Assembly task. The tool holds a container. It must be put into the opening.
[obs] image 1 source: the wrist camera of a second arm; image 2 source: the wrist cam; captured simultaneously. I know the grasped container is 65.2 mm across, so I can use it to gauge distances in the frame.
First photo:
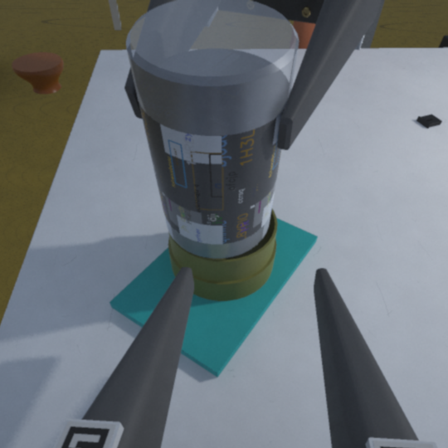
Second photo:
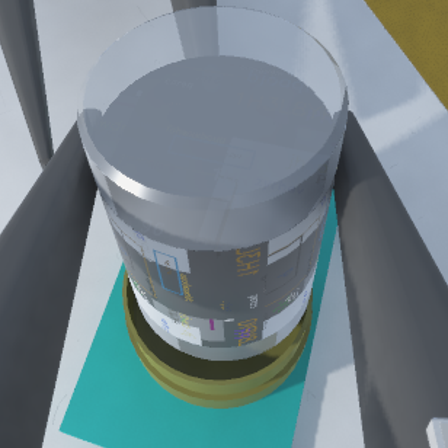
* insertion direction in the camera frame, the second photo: [0.09, 0.50, 0.86]
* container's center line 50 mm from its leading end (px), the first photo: [216, 150]
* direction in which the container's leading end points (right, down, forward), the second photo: [0.10, 0.59, 0.80]
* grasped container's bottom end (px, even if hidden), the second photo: [221, 275]
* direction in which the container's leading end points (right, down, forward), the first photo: [0.00, 0.49, 0.87]
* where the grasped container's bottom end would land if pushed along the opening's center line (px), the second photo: [221, 278]

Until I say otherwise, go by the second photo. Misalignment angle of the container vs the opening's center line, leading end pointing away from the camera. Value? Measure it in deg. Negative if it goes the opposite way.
-5.7
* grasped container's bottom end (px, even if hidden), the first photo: [218, 218]
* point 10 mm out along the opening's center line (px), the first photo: [222, 208]
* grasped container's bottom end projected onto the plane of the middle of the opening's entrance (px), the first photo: [218, 222]
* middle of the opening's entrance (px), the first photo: [222, 220]
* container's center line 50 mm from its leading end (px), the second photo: [216, 203]
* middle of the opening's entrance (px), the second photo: [216, 286]

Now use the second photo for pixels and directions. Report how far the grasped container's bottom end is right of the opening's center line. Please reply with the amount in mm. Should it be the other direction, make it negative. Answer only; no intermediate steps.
2.3

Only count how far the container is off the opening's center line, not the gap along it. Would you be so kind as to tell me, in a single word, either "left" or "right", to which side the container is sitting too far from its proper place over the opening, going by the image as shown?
right

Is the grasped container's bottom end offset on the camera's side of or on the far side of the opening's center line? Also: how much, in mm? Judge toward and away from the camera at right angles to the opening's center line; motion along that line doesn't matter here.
far side, 2.9 mm
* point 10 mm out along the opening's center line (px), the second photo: [215, 276]

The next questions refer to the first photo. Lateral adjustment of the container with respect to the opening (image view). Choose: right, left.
Right

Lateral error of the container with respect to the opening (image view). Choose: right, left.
Left

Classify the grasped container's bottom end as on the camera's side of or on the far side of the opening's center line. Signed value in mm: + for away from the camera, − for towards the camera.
-2.1

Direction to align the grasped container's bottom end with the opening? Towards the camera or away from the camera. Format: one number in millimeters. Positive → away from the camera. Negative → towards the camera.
2.1
